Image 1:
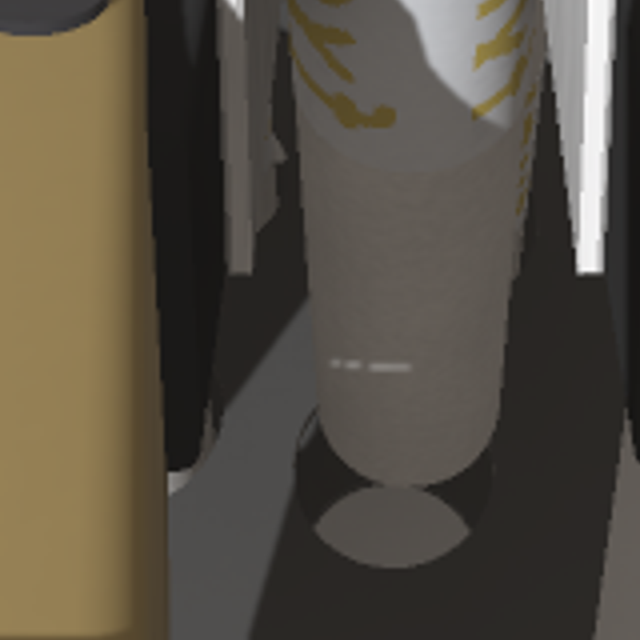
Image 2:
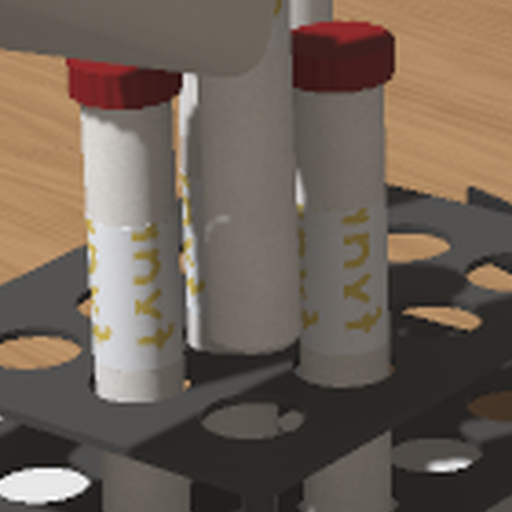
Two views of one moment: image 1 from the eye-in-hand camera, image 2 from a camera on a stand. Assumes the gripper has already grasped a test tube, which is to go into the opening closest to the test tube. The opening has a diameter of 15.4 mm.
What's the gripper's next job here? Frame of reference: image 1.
Move the test tube 1 mm to the left. Then guide it straight in.
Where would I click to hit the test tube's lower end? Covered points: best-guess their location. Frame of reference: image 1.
(408, 402)
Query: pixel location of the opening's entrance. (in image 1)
(393, 466)
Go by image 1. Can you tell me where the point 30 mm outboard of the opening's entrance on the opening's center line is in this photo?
(396, 290)
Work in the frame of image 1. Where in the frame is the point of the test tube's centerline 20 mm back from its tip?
(409, 274)
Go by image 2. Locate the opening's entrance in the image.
(253, 415)
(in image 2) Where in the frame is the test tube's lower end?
(255, 337)
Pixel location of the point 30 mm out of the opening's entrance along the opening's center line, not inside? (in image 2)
(246, 221)
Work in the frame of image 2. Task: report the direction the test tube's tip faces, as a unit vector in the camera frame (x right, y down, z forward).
[0.07, 0.90, 0.44]
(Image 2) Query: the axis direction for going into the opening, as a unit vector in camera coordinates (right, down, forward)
[0.07, 0.89, 0.45]
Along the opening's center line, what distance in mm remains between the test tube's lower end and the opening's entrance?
13 mm
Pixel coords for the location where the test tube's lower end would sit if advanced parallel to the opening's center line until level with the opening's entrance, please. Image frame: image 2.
(258, 417)
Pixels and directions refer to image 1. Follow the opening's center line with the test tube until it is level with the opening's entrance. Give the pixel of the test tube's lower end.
(406, 469)
